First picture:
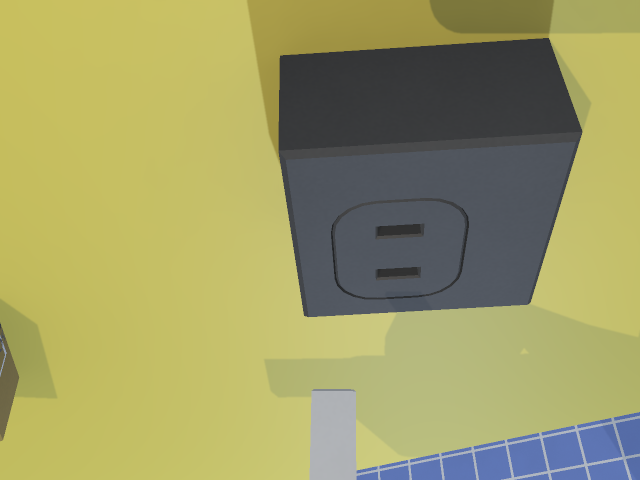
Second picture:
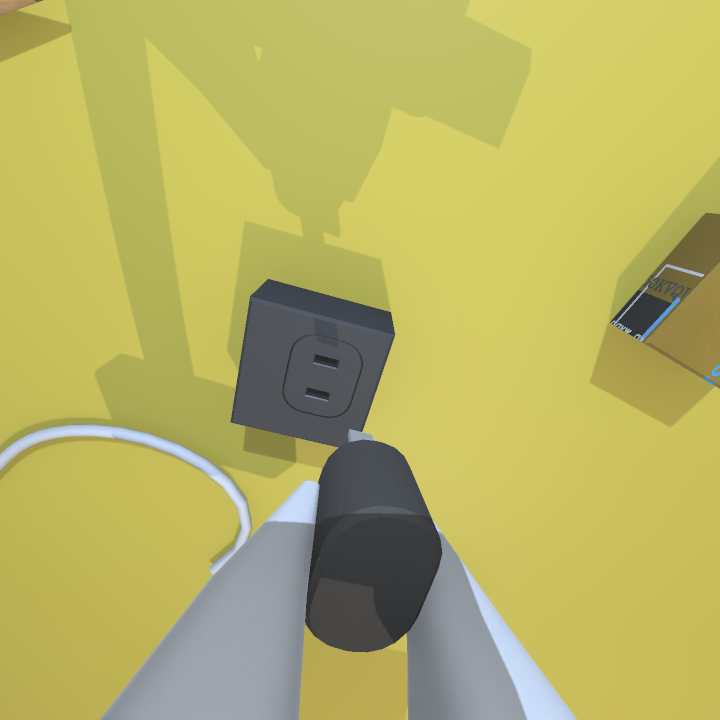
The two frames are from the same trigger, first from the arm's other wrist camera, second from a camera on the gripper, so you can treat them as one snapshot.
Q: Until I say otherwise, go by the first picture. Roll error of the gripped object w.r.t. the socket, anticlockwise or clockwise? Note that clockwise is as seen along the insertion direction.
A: Clockwise

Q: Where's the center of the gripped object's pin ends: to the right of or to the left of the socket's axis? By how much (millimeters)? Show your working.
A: Leading end at (333, 399), socket at (398, 253)
Gap along the axis ≈ 29.7 mm
Pushed straight in, it lands at (327, 243)
Its miss has a component of 70.5 px to the left
Scale that way ≈ 5.61 px/mm
Offset = 70.5 / 5.61 = 12.6 mm
Final answer: 12.6 mm left

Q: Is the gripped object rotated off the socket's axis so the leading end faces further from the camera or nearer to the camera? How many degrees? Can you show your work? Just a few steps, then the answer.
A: Leading end at (333, 399)
10 mm back along its center line: (333, 468)
If it were straight, that would be at (336, 465)
The difference has a component of 5.4 px further from the camera
At about 2.58 px/mm, that's 5.4 / 2.58 = 2.1 mm
Its rear end leans asin(2.1 / 10) = 12° that way, so its leading end points nearer to the camera
Final answer: 12° nearer

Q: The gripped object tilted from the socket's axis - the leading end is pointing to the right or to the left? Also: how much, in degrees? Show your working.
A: Leading end at (333, 399)
10 mm back along its center line: (333, 468)
If it were straight, that would be at (336, 465)
The difference has a component of 4.3 px to the left
At about 6.95 px/mm, that's 4.3 / 6.95 = 0.6 mm
Its rear end leans asin(0.6 / 10) = 3° that way, so its leading end points to the right
Final answer: 3° right

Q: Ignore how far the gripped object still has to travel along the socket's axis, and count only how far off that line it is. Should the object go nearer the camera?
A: No

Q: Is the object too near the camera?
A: Yes
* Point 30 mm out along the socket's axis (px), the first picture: (416, 408)
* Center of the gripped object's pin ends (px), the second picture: (352, 454)
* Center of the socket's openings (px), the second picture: (321, 378)
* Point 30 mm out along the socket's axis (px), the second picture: (309, 432)
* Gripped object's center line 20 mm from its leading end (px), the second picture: (359, 499)
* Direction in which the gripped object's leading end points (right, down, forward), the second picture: [-0.09, -0.25, 0.96]
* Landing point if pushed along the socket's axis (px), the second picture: (355, 397)

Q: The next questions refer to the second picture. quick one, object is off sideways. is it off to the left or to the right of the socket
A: to the right

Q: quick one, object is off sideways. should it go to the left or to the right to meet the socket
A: to the left

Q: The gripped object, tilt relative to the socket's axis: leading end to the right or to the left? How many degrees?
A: 5° left

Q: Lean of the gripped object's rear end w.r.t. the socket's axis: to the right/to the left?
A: Right
